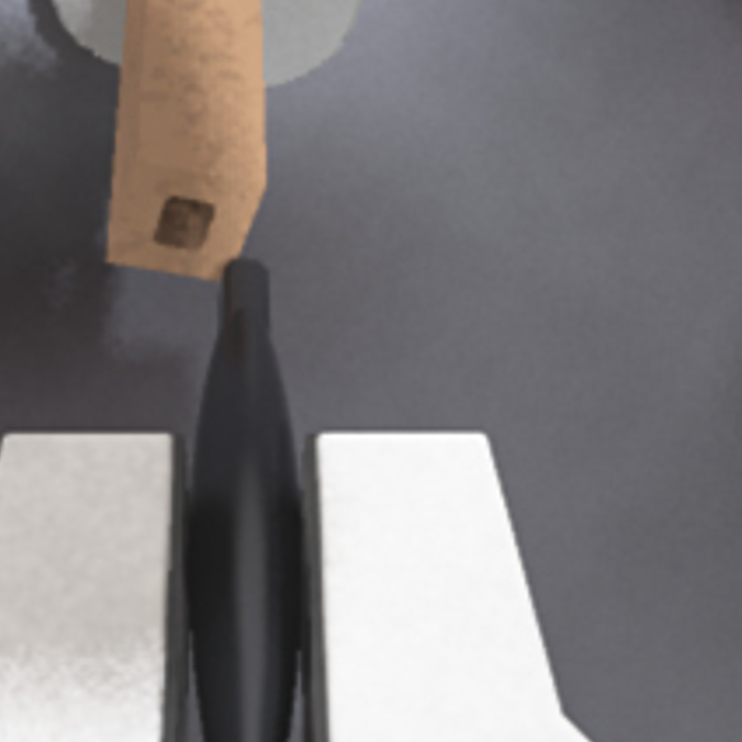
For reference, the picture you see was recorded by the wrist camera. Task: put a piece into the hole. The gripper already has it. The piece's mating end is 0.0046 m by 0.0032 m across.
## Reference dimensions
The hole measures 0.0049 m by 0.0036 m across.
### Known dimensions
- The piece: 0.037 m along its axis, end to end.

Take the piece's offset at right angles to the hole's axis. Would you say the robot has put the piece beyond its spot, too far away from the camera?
Yes

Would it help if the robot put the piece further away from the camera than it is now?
No

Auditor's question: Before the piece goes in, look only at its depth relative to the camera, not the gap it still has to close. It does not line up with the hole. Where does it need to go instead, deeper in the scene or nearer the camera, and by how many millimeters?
Nearer the camera, 4.8 mm

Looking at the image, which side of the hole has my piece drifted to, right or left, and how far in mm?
Right, 4.1 mm

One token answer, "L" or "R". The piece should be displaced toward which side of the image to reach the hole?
L

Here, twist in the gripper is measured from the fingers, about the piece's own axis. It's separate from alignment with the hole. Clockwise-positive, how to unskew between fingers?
-9°

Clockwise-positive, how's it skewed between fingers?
+9°

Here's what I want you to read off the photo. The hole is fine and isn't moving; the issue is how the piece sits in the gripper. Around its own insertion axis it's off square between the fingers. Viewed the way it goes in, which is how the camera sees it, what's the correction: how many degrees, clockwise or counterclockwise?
9 degrees counterclockwise
